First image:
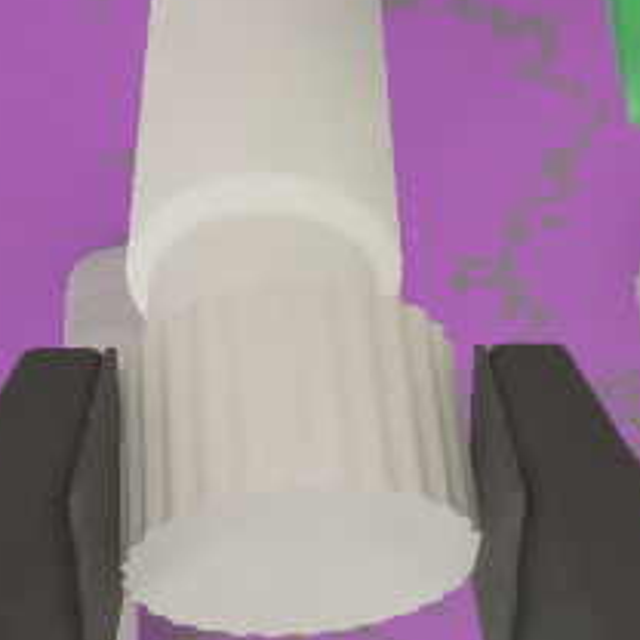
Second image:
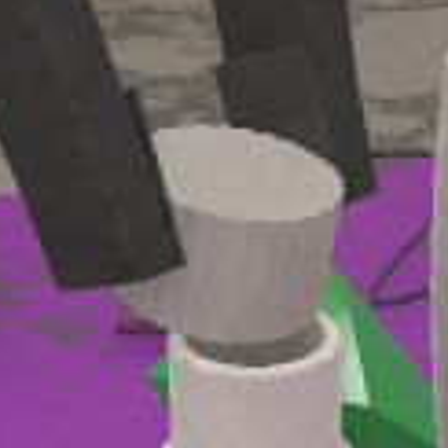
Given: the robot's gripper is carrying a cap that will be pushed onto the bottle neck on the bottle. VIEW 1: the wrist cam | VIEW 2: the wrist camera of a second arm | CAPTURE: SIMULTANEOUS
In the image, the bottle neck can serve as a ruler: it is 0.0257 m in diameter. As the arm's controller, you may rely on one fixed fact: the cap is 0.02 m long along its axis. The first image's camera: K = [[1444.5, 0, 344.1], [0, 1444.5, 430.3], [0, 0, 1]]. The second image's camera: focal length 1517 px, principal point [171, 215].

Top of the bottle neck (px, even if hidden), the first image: [263, 427]
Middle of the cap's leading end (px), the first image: [287, 378]
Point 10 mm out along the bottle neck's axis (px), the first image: [263, 505]
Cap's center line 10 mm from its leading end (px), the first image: [295, 470]
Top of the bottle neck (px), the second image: [254, 334]
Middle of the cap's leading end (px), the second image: [216, 287]
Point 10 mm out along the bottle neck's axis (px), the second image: [254, 271]
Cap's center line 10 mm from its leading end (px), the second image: [226, 229]
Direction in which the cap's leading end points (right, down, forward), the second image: [-0.13, 0.89, 0.44]
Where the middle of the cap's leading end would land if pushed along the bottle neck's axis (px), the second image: [216, 306]
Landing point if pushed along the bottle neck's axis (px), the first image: [287, 353]

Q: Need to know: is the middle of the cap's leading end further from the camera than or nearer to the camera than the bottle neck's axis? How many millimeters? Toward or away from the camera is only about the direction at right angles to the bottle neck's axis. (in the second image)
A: 9.9 mm further

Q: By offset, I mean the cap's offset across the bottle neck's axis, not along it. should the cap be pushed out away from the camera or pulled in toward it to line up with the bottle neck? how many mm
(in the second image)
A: pulled in toward the camera, 9.9 mm

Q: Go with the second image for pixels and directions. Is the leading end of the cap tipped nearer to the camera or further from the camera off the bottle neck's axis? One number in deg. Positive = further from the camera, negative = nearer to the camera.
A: 5

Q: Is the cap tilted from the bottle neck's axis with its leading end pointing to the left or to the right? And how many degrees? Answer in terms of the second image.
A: 10 deg left

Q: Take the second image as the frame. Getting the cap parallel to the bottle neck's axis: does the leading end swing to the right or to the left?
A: Right

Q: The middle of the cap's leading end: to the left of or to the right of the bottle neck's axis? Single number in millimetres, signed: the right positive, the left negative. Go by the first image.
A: 2.4

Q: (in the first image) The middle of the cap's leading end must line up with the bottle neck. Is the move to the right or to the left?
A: Left
